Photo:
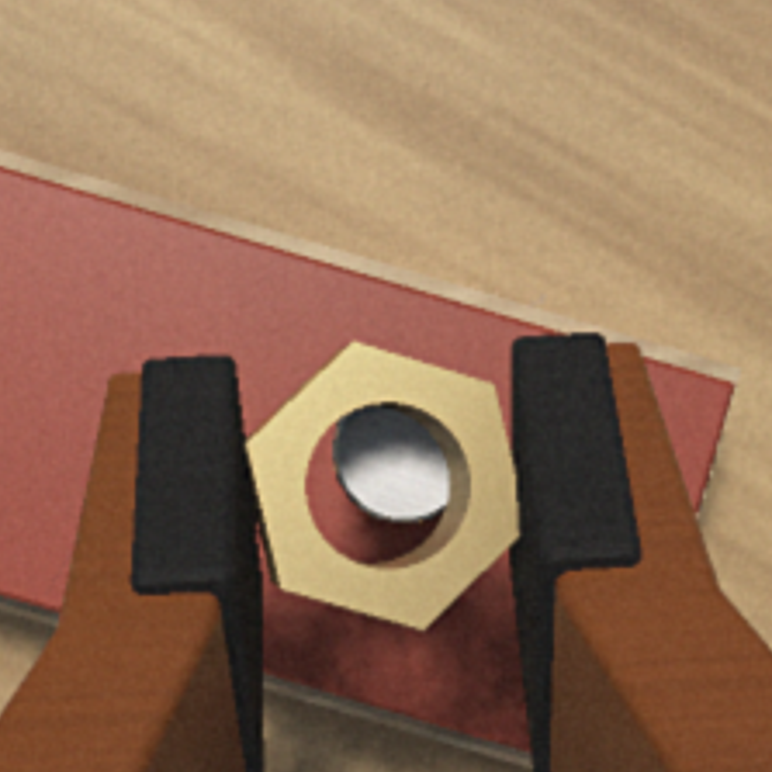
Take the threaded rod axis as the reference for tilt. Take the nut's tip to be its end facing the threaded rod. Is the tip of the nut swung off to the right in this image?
No.

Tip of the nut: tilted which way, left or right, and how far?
7.4° to the left

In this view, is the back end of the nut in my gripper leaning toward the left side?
No

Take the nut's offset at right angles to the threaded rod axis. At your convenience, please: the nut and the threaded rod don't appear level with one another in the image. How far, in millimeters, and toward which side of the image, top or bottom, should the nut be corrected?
Toward the top, 2.3 mm

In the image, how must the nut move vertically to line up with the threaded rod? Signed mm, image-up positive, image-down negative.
+2.3 mm

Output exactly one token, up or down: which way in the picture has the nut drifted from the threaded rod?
down

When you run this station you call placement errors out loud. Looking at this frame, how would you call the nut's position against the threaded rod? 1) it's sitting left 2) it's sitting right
1
